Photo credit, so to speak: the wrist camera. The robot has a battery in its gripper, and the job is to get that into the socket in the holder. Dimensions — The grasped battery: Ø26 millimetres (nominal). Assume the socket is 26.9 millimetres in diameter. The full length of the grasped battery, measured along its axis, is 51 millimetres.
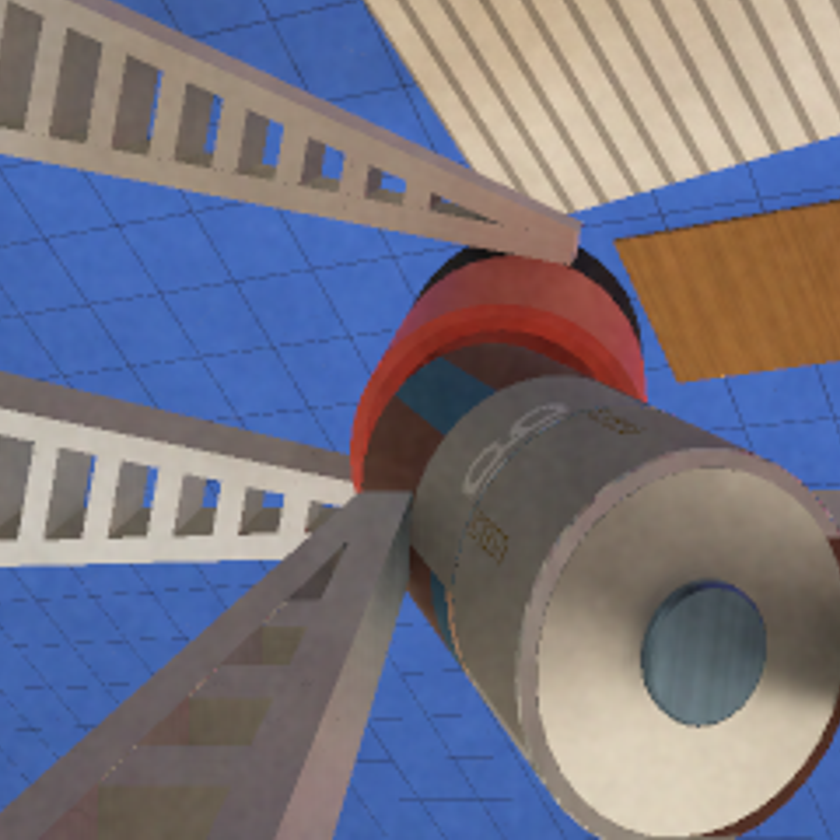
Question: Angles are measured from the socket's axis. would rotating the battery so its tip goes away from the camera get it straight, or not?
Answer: no
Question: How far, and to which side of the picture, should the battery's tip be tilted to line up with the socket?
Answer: 20° to the right
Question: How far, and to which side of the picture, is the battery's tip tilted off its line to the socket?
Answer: 20° to the left
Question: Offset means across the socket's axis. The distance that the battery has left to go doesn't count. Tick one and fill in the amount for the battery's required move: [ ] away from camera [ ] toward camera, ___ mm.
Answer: Away from camera, 1.7 mm
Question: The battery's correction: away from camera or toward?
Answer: Away from the camera.
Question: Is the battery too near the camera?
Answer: Yes
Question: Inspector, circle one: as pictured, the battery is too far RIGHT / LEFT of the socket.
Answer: Left
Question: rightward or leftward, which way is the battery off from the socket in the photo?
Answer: leftward
